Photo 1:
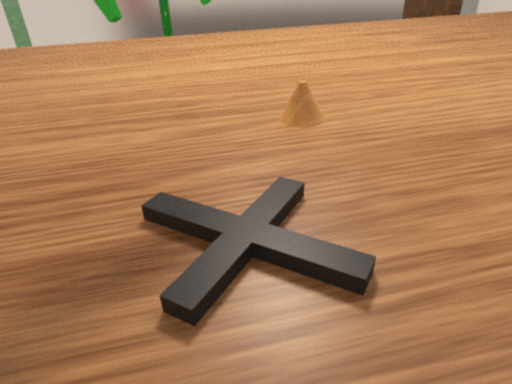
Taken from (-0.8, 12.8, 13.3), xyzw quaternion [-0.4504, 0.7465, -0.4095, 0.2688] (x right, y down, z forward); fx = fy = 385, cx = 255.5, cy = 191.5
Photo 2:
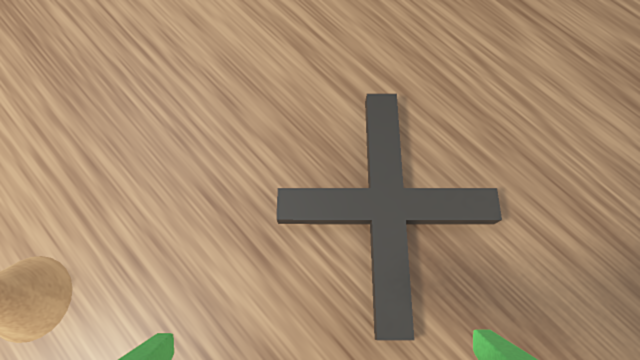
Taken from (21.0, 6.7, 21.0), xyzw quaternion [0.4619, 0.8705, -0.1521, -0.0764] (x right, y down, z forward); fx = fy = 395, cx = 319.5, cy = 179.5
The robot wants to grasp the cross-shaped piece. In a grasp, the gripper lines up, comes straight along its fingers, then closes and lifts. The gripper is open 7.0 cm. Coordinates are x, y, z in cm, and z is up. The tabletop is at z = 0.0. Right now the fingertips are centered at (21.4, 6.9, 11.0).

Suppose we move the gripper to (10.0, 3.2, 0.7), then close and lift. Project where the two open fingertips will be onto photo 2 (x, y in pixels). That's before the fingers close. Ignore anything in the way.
(320, 118) and (441, 117)

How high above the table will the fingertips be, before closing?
0.7 cm

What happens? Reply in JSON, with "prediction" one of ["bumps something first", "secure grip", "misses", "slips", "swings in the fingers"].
{"prediction": "secure grip"}

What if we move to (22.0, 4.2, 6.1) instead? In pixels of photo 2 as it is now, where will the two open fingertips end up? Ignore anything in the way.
(155, 305) and (350, 302)

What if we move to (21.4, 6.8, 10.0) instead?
(182, 338) and (454, 334)

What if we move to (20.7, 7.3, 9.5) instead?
(220, 327) and (476, 324)

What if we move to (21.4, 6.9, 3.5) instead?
(238, 333) and (408, 331)

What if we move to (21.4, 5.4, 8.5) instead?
(164, 307) and (397, 305)

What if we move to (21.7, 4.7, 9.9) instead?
(119, 302) and (379, 299)
